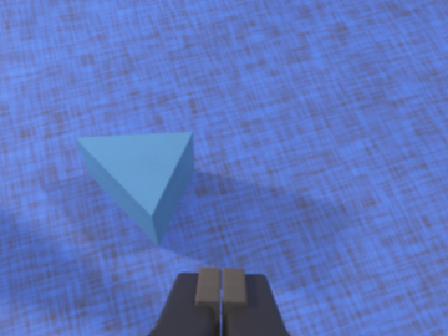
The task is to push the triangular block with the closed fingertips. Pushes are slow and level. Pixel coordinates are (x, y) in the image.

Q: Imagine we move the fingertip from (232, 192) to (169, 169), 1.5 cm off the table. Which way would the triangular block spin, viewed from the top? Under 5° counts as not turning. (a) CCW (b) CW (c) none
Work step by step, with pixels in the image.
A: In the image, it goes mostly left.
The center of mass is at (143, 179). Projected to the push's height, it's at (145, 185).
The push's line passes above the center of mass.
Pushing left, above the center of mass, turns it counterclockwise.
Answer: a
